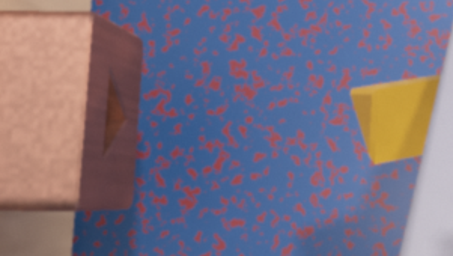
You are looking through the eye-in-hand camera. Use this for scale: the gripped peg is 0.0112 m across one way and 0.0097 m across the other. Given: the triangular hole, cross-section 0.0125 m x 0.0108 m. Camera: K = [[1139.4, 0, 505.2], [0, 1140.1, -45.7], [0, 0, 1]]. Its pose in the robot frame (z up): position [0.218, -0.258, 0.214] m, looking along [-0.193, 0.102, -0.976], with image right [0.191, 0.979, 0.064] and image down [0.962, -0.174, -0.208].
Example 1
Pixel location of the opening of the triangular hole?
(114, 116)
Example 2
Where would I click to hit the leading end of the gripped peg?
(363, 114)
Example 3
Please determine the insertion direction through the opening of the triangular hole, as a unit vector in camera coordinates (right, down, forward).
[-1.00, -0.02, -0.06]
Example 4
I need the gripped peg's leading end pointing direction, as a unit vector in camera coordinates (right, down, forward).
[-0.90, 0.10, -0.43]
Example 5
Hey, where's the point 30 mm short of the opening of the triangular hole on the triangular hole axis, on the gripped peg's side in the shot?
(332, 117)
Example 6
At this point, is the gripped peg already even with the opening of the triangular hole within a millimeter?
no
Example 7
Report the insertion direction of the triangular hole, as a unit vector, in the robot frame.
[-0.19, -0.98, 0.00]
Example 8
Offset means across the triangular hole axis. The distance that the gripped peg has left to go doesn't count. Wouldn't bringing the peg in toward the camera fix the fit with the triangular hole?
No
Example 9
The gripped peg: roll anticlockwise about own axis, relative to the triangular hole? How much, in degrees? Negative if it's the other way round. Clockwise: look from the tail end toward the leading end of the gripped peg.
+37
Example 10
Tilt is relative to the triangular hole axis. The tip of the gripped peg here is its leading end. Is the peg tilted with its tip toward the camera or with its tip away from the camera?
It's tilted 21° with its tip toward the camera.
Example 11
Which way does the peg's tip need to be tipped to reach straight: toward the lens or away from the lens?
Away from the lens, by 21°.
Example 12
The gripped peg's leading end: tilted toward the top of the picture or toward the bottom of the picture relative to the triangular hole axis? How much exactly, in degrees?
10 degrees down
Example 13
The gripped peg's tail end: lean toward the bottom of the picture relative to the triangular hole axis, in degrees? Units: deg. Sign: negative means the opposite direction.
-10
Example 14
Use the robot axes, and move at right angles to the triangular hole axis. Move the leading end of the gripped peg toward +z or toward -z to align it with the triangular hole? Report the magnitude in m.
0.0144 m -z
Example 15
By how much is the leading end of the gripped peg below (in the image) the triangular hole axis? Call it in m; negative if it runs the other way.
-0.0004
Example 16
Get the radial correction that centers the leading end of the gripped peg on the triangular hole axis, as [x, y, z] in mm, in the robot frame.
[-0.6, 0.1, -14.4]
